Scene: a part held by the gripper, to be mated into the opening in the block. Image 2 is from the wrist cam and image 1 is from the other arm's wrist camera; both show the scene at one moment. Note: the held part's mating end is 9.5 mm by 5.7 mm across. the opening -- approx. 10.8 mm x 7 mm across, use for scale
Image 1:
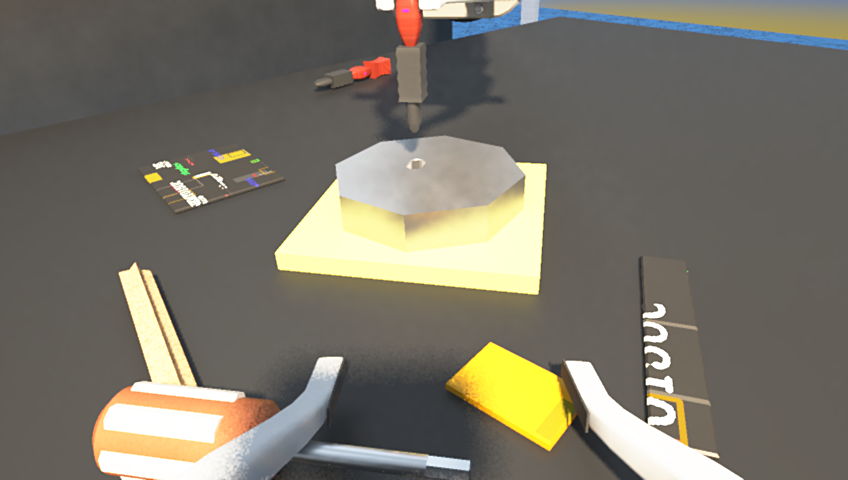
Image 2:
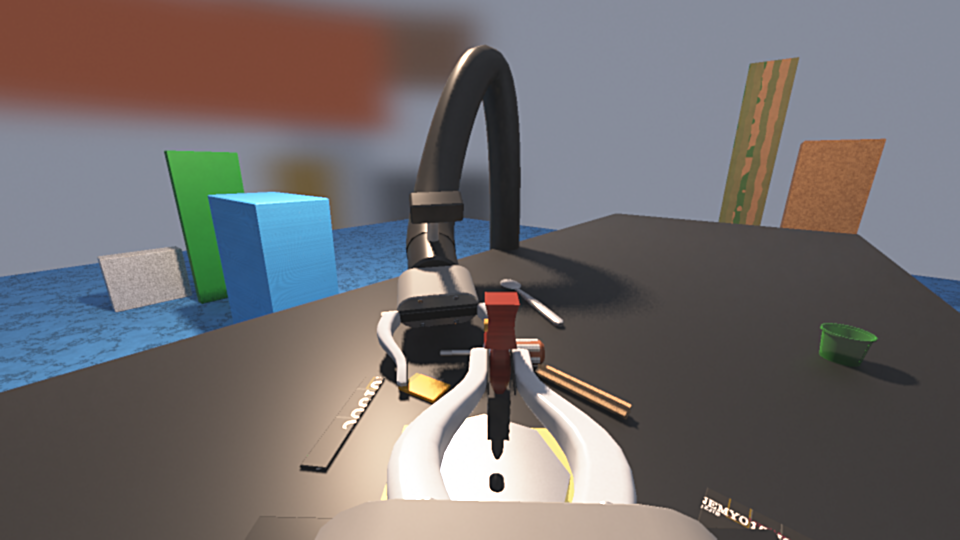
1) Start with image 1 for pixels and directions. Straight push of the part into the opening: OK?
Yes. It's lined up and straight, so slide it straight in.
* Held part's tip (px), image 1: (414, 130)
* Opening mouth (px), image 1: (416, 163)
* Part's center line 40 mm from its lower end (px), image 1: (410, 34)
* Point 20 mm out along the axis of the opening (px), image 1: (414, 120)
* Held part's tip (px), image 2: (497, 456)
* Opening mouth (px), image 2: (496, 482)
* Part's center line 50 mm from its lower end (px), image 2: (499, 361)
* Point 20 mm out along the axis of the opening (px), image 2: (497, 448)
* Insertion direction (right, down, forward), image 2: [-0.01, 0.96, 0.28]
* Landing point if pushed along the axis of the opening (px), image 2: (496, 482)
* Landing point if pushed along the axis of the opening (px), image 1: (416, 163)
